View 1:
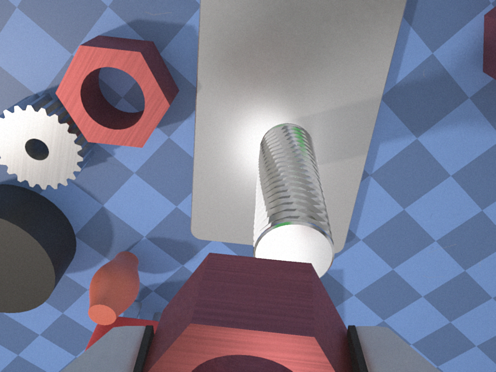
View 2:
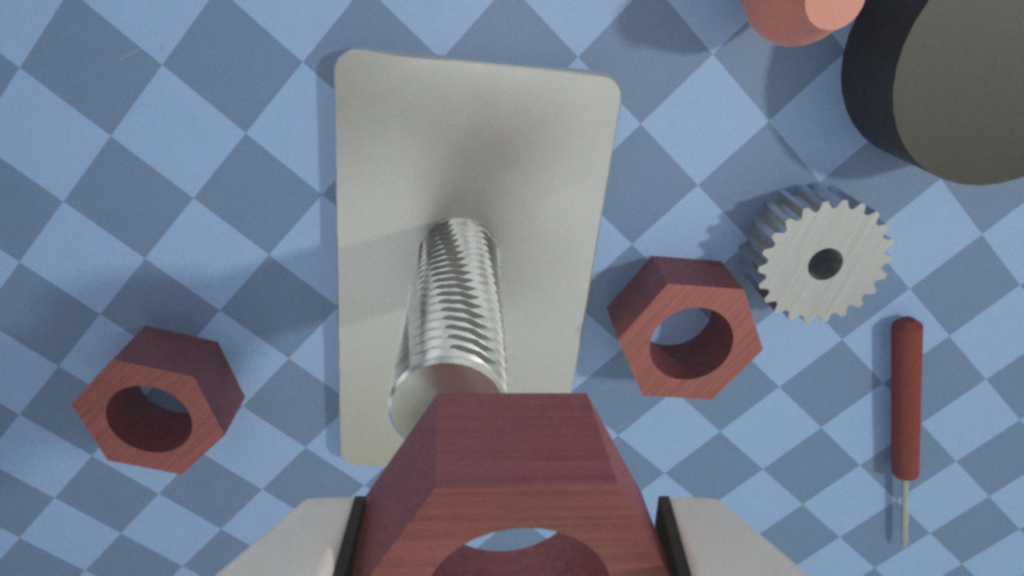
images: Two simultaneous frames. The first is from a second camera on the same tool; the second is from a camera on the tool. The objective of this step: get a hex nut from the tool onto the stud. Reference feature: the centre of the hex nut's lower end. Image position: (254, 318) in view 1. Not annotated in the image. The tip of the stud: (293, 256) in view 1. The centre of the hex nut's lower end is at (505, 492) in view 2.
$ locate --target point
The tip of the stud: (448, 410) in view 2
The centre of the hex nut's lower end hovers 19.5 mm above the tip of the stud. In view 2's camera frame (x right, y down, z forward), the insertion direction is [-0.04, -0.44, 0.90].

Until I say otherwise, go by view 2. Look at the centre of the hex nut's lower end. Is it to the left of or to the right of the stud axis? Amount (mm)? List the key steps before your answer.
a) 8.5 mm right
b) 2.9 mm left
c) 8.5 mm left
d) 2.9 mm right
Leading end at (505, 492), stud at (448, 410)
Gap along the axis ≈ 19.5 mm
Pushed straight on, it lands at (501, 405)
Its miss has a component of 53.5 px to the right
Scale that way ≈ 6.26 px/mm
Offset = 53.5 / 6.26 = 8.5 mm
Answer: a
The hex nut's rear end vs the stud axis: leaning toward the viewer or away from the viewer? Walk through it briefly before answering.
If it were straight, the hex nut would be seen about 43° from end-on
It's seen about 42° from end-on
Its rear end leans 43 - 42 = 1° toward the viewer, so its leading end points away from the viewer
Answer: toward
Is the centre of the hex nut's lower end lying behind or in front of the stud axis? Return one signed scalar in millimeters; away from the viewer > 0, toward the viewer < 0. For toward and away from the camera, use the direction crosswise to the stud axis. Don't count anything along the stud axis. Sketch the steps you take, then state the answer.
View 2: leading end at (505, 492), stud at (448, 410)
View 1: leading end at (254, 318), stud at (293, 256)
Let g be the gap along the axis, d the offset away from view 2's camera, and s the offset to the right in view 2
s ≈ 8.5 mm
In view 2 it looks 10.4 mm out along the axis: 0.6 g + 0.8 d - 0.05 s = 10.4
In view 1 it looks 11.9 mm out along the axis: 0.62 g - 0.78 d - 0.11 s = 11.9
Solving: g = 19.4 mm, d = -1.0 mm
Answer: -1.0
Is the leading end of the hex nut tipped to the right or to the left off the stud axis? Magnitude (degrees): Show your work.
Leading end at (505, 492)
10 mm back along its center line: (512, 550)
If it were straight, that would be at (508, 552)
The difference has a component of 3.8 px to the right
At about 8.32 px/mm, that's 3.8 / 8.32 = 0.5 mm
Its rear end leans asin(0.5 / 10) = 3° that way, so its leading end points to the left
Answer: left, 3°
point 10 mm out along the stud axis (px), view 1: (295, 285)
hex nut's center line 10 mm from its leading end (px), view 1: (250, 361)
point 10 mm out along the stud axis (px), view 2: (445, 452)
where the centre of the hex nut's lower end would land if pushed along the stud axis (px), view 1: (257, 258)
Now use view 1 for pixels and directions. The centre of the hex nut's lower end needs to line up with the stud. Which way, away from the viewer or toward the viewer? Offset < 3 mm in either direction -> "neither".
neither
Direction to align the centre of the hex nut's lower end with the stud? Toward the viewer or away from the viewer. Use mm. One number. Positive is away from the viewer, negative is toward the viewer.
-0.4
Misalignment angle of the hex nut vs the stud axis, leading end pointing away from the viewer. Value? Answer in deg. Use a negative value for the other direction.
-1
